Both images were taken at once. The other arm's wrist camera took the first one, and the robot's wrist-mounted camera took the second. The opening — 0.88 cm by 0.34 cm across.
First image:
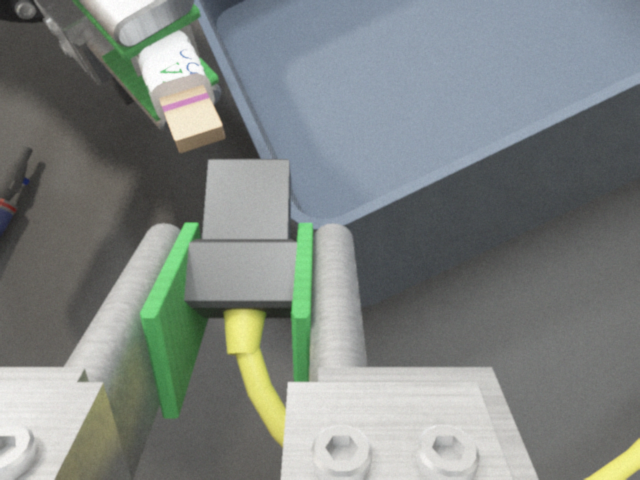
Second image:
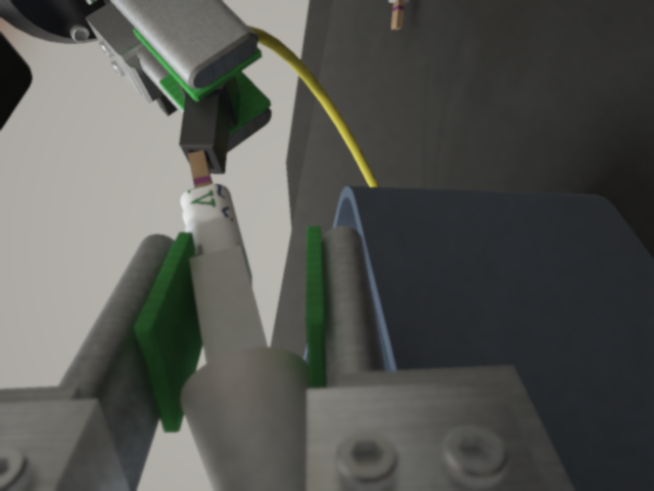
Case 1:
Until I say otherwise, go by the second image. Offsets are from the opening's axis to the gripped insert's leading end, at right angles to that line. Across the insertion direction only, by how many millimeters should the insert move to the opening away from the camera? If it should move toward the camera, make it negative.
+10 mm
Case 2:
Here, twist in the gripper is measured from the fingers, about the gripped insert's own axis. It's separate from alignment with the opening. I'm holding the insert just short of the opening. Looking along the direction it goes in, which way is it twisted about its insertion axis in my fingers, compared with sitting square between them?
Counterclockwise
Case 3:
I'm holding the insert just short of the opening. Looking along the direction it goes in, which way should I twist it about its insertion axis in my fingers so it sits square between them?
Clockwise
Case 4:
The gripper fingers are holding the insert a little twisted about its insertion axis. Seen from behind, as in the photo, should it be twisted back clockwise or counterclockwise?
Clockwise
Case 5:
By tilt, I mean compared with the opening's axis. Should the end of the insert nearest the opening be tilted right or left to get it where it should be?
right
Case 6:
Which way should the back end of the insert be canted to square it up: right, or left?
It should be canted left.
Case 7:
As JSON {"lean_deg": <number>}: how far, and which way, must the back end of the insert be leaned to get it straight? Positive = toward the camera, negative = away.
{"lean_deg": -28.1}
